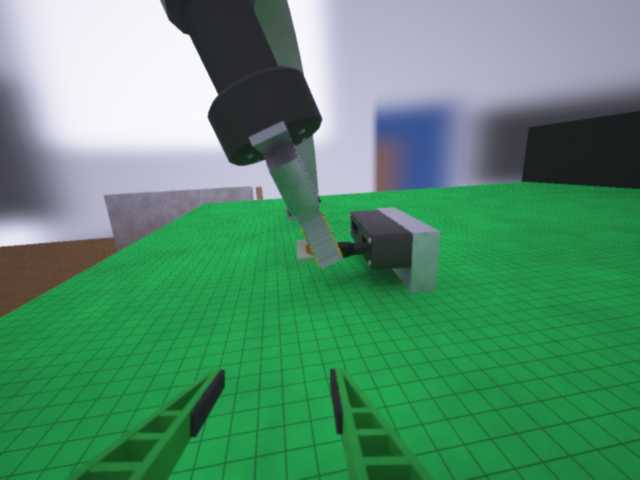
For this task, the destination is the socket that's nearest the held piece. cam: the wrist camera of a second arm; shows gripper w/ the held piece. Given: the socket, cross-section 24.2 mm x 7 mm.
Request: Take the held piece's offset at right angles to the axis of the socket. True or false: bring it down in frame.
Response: False
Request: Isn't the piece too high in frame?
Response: No
